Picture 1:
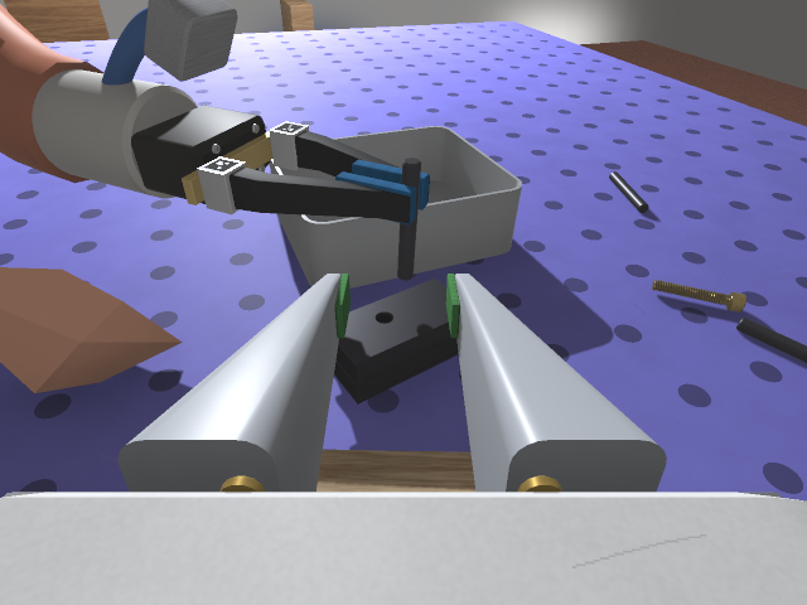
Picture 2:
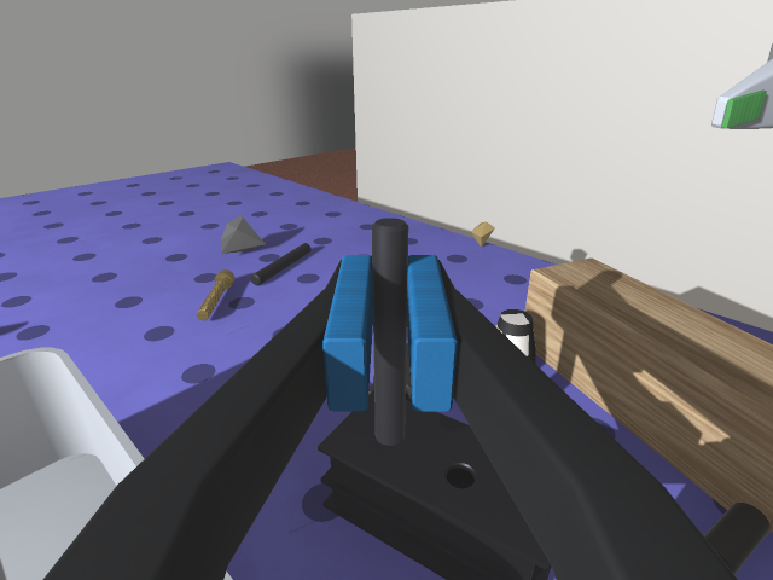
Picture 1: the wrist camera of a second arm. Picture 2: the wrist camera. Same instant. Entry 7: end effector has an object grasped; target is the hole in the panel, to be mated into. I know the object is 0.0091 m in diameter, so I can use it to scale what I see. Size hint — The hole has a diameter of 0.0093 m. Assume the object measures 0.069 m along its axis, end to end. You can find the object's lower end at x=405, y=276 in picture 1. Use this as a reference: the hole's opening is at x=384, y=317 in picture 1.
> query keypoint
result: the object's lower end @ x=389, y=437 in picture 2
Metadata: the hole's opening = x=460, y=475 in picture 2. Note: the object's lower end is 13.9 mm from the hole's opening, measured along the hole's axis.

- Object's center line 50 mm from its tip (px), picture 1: x=410, y=196
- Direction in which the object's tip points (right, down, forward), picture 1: [-0.05, 0.78, 0.63]
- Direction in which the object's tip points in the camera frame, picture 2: [0.00, 0.90, 0.43]
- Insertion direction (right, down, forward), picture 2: [0.00, 0.89, 0.46]
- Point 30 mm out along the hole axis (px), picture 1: x=384, y=272
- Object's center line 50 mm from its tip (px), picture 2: x=390, y=291
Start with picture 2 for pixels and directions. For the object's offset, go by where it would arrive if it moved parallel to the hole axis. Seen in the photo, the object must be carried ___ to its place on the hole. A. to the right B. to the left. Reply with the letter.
A
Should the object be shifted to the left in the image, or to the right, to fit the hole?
It should be shifted to the right.
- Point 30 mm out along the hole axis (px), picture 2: x=467, y=401
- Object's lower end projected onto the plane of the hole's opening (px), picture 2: x=389, y=469
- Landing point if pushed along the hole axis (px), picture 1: x=404, y=296
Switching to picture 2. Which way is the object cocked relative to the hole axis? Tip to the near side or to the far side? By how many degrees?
Near side, 1°
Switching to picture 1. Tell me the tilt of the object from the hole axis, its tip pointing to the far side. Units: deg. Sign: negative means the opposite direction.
+1
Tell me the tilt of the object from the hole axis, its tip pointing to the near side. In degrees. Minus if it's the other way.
-1
